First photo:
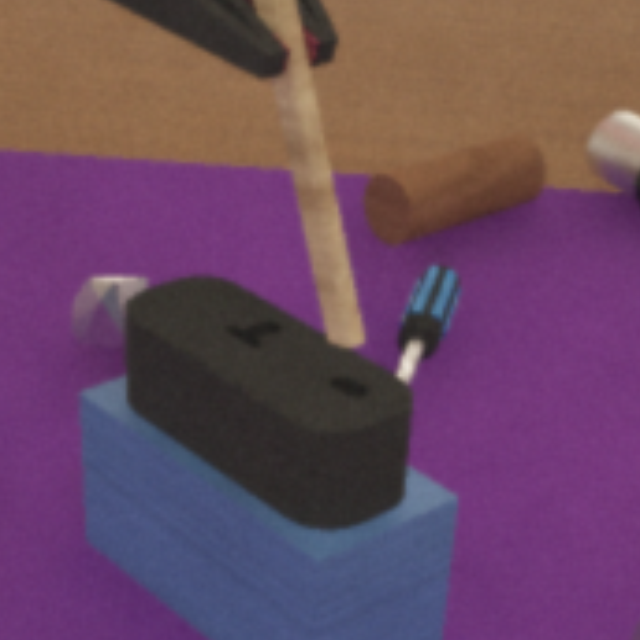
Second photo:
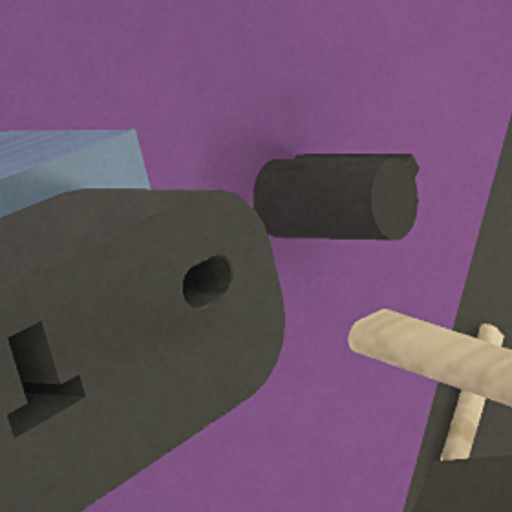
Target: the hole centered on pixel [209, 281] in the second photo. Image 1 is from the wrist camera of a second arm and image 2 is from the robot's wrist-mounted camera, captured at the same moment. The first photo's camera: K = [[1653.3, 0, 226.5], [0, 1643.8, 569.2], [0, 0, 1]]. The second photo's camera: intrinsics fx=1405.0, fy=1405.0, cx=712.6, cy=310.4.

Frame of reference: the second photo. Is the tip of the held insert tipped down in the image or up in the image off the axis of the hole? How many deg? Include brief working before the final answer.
Tip at [371, 330]
20 mm back along its center line: [484, 368]
If it were straight, that would be at [500, 336]
The difference has a component of 32.4 px down in the image
At about 7.68 px/mm, that's 32.4 / 7.68 = 4.2 mm
Its tail end leans asin(4.2 / 20) = 12° that way, so its tip points up in the image
So: Up, 12°
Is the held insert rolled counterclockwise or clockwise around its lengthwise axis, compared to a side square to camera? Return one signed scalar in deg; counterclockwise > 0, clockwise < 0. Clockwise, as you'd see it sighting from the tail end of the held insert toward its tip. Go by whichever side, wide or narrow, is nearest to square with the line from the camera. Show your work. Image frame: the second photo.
Across its tip, its midline runs from [370, 314] to [372, 345]
Square to the camera, that would run from [377, 314] to [365, 346]
So it's rolled about 33° counterclockwise
So: 33
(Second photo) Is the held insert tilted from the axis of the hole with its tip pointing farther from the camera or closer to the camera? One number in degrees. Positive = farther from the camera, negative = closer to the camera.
8
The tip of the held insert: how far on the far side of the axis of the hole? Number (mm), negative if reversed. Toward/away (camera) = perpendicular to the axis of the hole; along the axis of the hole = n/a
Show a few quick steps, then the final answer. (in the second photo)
The second photo: tip at [371, 330], hole at [209, 281]
The first photo: tip at [346, 339], hole at [349, 385]
Let g be the gap along the axis, d the offset away from the second photo's camera, and s the offset downward in the second photo
s ≈ 5.7 mm
In the second photo it looks 21.0 mm out along the axis: 0.76 g + 0.65 d - 0.01 s = 21.0
In the first photo it looks 8.9 mm out along the axis: 0.87 g - 0.46 d - 0.17 s = 8.9
Solving: g = 17.6 mm, d = 11.8 mm
So: 11.8
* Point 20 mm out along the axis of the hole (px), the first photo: [355, 298]
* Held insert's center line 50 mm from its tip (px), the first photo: [293, 87]
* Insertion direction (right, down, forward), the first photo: [-0.01, 0.81, 0.59]
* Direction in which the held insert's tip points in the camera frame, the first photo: [0.23, 0.83, 0.51]
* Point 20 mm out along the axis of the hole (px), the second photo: [334, 285]
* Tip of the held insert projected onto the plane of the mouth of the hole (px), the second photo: [265, 325]
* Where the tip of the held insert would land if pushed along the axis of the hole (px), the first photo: [341, 417]
